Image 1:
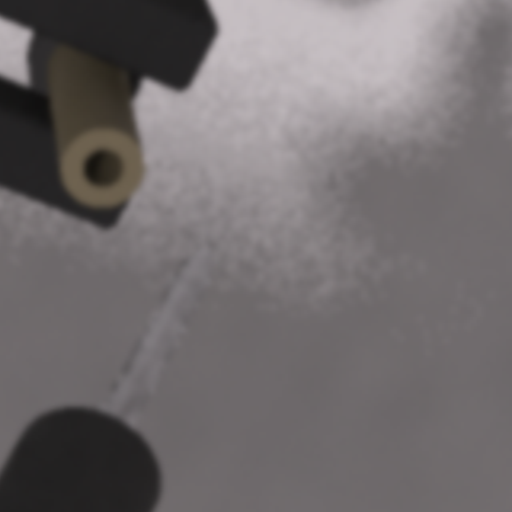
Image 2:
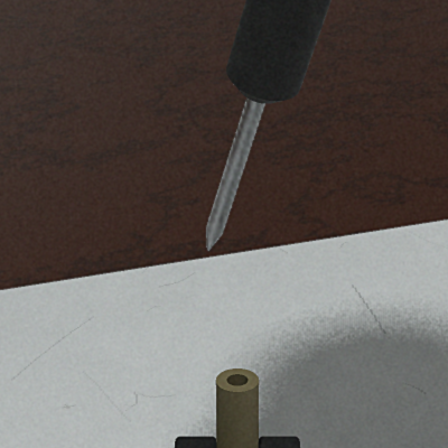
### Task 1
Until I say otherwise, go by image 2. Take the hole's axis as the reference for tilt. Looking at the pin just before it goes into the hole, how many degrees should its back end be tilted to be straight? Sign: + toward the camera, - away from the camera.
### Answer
-16°
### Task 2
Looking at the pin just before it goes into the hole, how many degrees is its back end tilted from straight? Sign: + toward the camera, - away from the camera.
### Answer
+16°
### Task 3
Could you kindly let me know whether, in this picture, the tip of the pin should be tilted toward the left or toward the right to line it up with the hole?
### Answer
The tip should be tilted toward the right.
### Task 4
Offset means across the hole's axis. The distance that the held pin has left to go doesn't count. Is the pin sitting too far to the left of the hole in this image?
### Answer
Yes
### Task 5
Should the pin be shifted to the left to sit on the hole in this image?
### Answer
No
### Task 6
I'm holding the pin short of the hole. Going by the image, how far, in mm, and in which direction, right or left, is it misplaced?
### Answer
4 mm, left
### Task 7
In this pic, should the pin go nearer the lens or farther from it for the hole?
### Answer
Nearer
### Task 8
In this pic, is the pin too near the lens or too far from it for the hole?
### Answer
Too far
